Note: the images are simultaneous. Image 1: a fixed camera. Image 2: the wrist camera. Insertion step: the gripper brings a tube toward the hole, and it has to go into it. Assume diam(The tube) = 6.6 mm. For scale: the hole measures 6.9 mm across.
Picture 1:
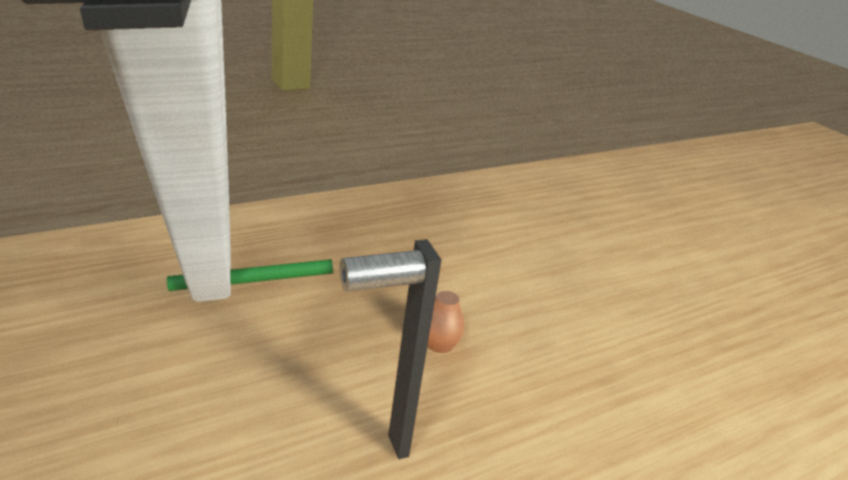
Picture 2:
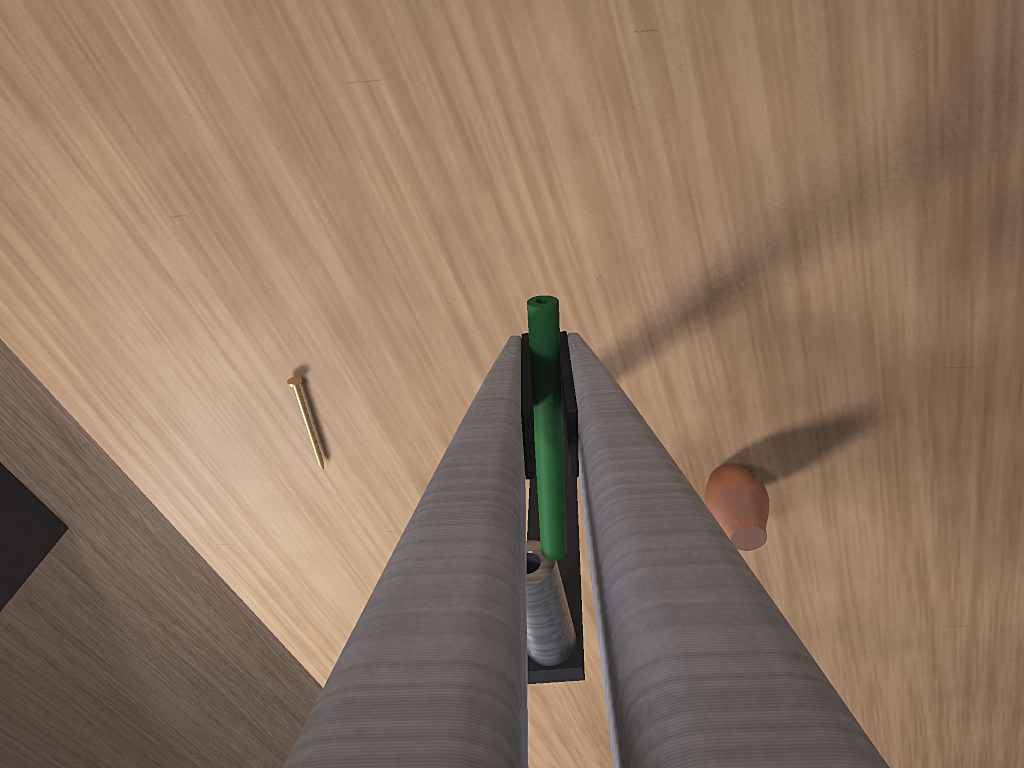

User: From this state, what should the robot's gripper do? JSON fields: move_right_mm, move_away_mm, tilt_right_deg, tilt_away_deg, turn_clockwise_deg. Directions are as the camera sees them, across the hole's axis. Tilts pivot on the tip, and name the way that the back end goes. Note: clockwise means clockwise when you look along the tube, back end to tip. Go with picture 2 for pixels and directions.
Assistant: {"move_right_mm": -7.4, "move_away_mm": 1.5, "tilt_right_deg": -9, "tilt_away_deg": -4, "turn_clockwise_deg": 0}
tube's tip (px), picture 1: [332, 266]
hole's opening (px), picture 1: [343, 275]
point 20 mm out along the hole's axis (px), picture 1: [297, 280]
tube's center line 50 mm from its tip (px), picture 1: [214, 278]
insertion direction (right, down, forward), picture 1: [0.93, -0.09, 0.37]
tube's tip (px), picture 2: [553, 551]
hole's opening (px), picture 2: [527, 562]
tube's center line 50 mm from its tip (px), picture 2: [546, 379]
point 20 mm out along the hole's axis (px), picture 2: [511, 508]
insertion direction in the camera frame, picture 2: [0.21, 0.81, 0.55]
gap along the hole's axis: 3.1 mm
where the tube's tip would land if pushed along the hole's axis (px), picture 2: [556, 558]
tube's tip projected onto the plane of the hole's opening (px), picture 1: [339, 265]
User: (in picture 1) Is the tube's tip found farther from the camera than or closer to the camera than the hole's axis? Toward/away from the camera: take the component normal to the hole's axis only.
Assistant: farther
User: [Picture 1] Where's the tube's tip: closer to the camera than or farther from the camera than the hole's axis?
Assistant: farther
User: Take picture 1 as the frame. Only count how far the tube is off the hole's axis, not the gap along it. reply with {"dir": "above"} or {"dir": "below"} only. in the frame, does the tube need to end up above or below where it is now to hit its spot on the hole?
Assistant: {"dir": "below"}
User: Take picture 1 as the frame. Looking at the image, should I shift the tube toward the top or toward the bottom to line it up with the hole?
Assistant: Shift it toward the bottom of the image.
